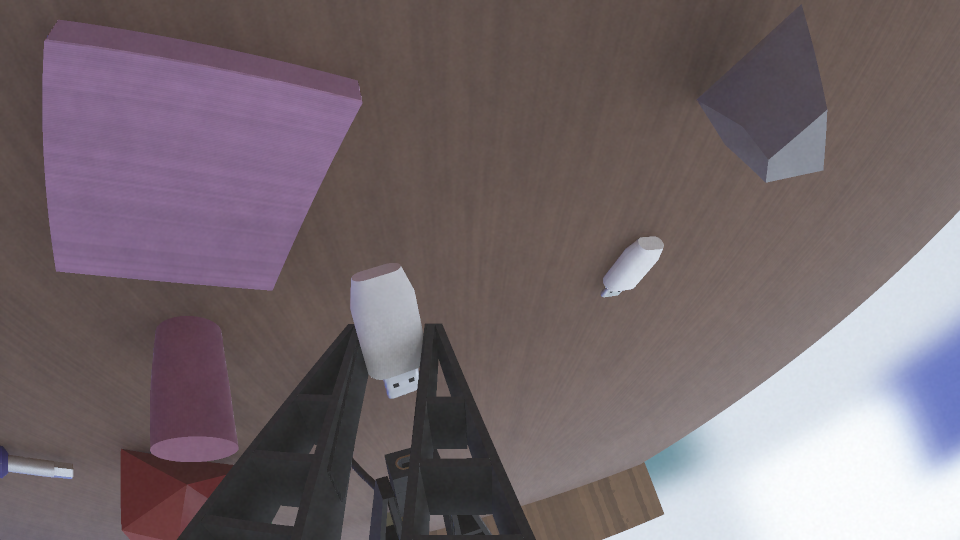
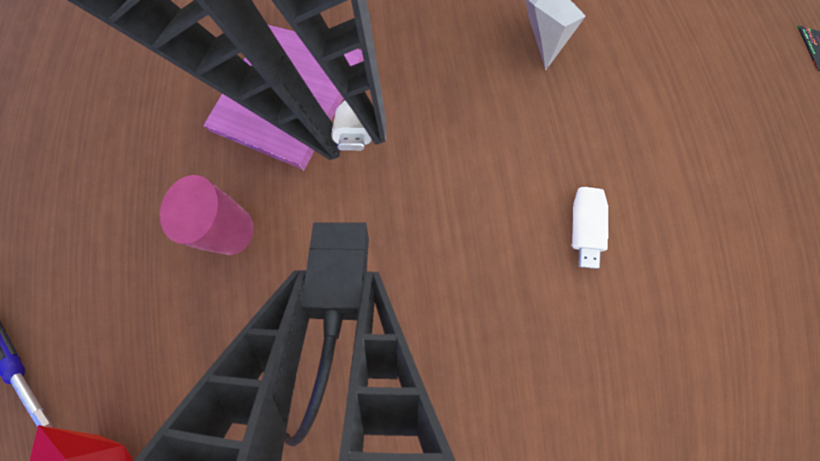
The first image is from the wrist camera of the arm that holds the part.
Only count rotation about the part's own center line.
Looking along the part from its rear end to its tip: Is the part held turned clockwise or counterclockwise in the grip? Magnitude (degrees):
26° counterclockwise
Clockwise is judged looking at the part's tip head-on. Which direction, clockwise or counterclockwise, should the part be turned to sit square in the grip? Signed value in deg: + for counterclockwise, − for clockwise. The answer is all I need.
+26
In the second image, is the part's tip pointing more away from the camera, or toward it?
toward
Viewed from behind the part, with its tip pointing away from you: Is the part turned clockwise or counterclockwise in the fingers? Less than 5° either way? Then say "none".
counterclockwise
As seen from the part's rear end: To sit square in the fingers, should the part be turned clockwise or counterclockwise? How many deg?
26° clockwise
